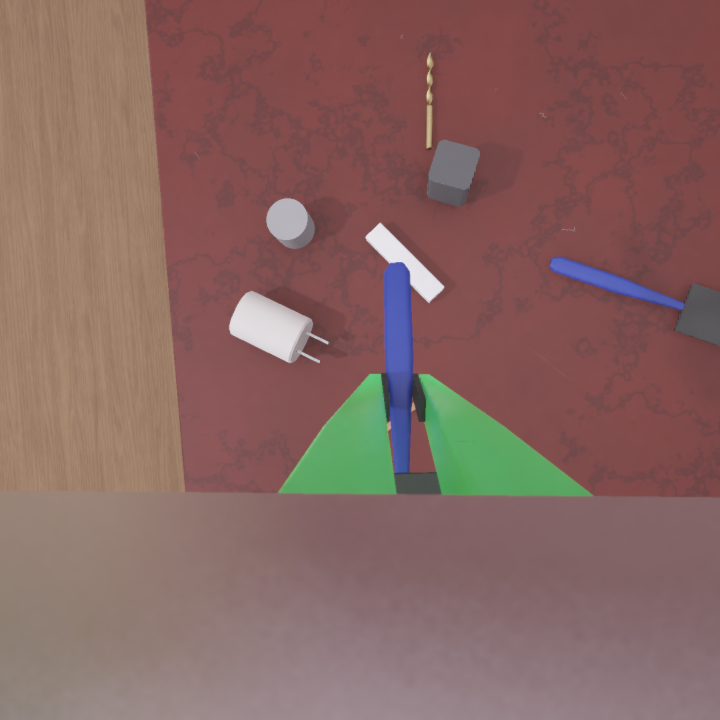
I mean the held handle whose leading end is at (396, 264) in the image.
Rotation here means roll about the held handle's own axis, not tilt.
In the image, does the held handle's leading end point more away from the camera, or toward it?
away
